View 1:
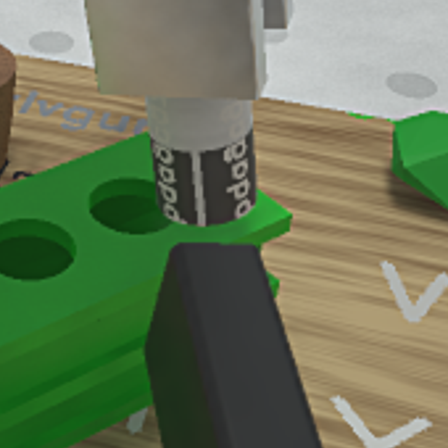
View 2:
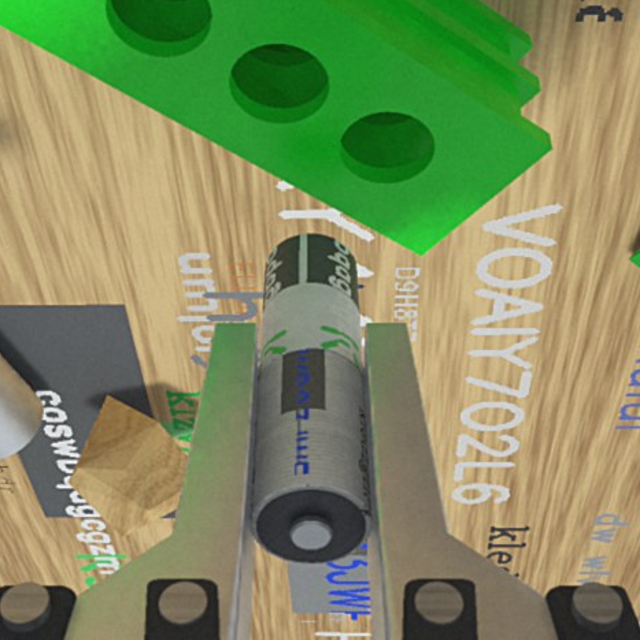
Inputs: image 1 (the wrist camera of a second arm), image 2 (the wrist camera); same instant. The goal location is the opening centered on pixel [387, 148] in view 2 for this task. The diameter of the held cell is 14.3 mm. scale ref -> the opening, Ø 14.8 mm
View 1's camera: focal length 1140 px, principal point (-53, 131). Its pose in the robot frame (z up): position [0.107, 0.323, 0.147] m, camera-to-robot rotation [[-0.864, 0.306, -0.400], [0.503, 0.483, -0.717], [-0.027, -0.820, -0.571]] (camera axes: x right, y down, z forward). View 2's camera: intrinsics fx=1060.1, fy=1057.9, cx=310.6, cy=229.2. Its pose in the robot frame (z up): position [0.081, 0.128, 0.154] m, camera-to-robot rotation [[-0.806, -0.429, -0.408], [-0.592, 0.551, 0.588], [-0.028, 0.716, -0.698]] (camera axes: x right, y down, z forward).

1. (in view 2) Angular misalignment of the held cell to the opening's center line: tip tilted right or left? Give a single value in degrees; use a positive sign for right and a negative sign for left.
-1.8
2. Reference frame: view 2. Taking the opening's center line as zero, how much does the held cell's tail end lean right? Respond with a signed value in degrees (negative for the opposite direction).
1.8
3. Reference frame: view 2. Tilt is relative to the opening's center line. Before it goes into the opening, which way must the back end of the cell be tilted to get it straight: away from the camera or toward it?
The back end must be tilted 10.7° away from the camera.
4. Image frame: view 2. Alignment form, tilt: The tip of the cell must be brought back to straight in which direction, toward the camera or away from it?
The tip must be brought back 10.7° toward the camera.
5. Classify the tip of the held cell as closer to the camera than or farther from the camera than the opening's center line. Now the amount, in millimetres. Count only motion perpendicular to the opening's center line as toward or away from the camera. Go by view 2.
farther, 13 mm
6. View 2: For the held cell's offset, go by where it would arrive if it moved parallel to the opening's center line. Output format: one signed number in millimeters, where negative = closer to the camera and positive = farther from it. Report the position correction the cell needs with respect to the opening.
-13
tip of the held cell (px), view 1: (206, 199)
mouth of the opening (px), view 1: (133, 205)
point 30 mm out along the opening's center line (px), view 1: (146, 46)
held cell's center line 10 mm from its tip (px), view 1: (201, 140)
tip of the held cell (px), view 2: (311, 269)
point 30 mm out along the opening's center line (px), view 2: (392, 295)
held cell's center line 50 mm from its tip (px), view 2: (311, 528)
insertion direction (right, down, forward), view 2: [0.03, -0.72, 0.70]
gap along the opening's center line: 13 mm
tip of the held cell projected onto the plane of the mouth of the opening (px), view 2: (313, 208)
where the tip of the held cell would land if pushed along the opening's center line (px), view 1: (197, 268)
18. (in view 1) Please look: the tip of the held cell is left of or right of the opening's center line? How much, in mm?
right, 11 mm
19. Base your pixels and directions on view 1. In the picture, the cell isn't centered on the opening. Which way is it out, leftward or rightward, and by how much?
Rightward, 11 mm
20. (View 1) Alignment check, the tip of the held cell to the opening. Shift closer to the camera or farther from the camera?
farther
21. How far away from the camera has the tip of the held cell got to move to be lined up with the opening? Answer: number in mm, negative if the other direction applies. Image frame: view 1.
14
